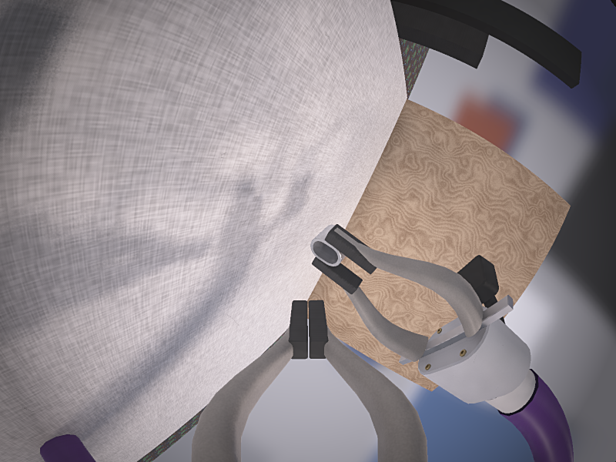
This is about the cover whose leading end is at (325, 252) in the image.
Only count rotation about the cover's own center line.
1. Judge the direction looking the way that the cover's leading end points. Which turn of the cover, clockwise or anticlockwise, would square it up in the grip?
anticlockwise

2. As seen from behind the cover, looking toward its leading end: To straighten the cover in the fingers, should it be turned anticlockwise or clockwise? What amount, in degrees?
7° anticlockwise
